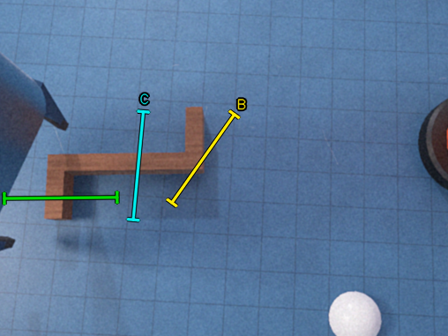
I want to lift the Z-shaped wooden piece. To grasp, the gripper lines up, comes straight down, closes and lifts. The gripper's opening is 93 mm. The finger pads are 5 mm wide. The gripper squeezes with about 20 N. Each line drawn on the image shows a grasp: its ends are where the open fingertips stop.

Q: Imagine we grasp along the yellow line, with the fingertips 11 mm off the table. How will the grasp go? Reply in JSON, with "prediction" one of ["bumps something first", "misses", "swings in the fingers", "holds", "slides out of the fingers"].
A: {"prediction": "slides out of the fingers"}
